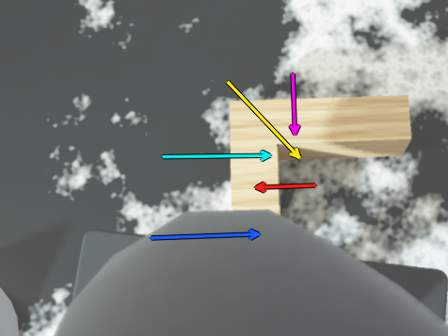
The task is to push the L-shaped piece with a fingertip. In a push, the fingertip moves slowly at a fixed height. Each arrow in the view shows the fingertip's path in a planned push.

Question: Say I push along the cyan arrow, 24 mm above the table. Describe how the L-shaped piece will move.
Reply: It slides along with almost no turn.
